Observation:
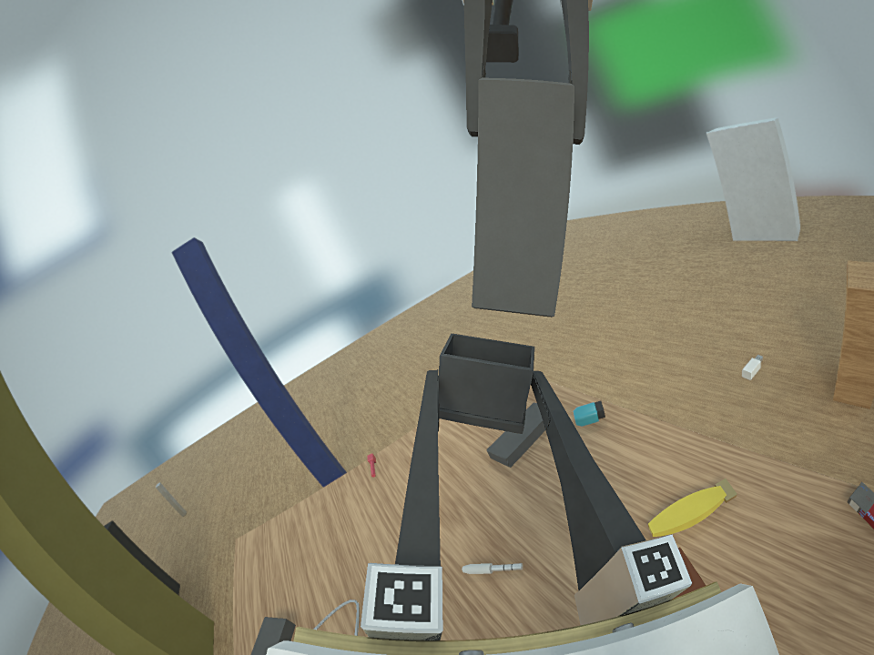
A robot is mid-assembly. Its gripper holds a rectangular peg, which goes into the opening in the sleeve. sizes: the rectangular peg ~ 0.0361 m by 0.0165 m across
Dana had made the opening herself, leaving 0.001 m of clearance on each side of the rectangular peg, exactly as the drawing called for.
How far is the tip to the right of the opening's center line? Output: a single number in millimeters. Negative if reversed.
8.2

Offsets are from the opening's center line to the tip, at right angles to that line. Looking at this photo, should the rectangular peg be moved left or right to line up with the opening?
It should be moved left.
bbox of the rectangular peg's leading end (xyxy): [474, 296, 551, 317]
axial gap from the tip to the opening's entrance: 19.3 mm

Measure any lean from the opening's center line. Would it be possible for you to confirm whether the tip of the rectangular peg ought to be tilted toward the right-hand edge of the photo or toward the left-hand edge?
It ought to be tilted toward the left-hand edge.

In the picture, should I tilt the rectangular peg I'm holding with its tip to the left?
Yes
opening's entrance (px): [489, 350]

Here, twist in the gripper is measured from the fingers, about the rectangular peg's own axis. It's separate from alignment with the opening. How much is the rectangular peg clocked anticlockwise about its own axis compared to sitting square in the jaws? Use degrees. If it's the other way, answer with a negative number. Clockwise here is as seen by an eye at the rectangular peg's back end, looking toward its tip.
1
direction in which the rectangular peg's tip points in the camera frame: [0.00, 0.89, 0.45]
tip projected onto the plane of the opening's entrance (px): [508, 343]
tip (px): [513, 306]

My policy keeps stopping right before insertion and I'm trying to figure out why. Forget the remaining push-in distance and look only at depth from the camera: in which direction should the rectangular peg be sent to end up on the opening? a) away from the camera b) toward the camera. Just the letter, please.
b

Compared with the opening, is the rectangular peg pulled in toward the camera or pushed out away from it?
Pushed out
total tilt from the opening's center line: 2°
